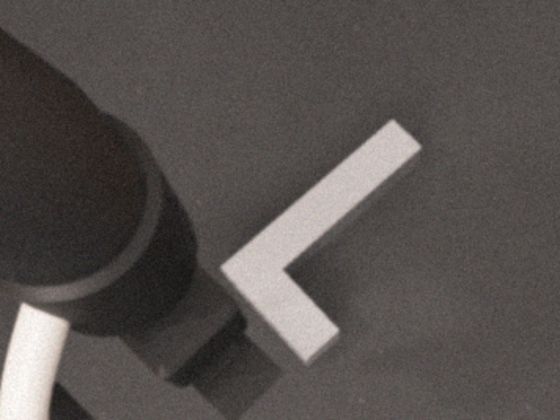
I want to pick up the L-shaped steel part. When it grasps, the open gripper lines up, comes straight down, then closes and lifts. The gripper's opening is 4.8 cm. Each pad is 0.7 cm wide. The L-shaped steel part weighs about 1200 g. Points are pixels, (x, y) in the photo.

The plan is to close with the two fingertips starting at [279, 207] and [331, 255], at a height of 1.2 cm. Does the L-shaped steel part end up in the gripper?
Yes.
